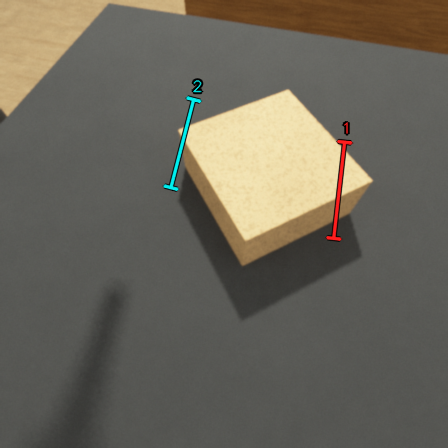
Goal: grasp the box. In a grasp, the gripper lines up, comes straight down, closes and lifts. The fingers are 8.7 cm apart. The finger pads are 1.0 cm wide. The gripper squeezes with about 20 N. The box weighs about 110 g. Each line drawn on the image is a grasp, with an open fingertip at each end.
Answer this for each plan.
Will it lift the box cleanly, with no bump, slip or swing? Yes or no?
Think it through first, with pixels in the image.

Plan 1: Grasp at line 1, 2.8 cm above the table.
Open fingertips: (333, 238) and (344, 142)
Way in: clear.
The fingers overlap it by 1.4 cm from their tips.
They meet a corner or a slope.
That's too steep for friction to hold.
Answer: No
